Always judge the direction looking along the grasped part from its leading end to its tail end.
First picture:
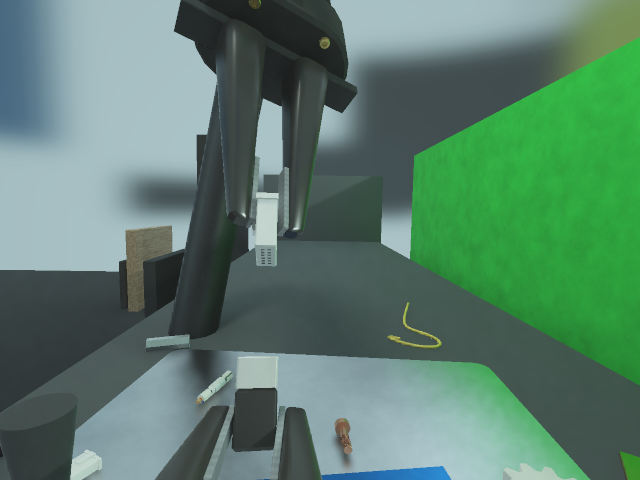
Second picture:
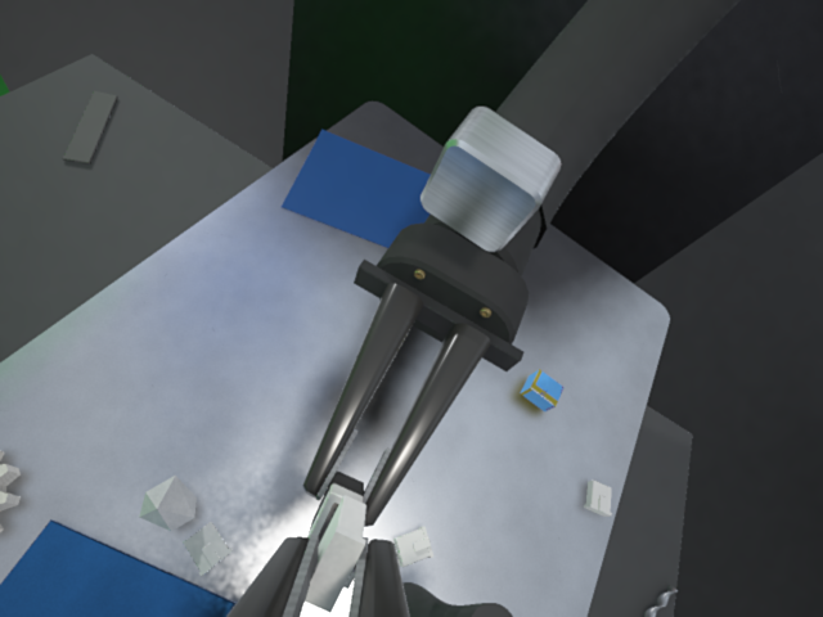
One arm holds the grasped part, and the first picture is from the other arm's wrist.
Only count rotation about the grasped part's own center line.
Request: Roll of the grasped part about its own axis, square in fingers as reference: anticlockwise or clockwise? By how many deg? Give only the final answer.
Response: 24° anticlockwise
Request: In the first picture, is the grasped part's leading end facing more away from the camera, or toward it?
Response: toward
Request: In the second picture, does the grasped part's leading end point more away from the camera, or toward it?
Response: away
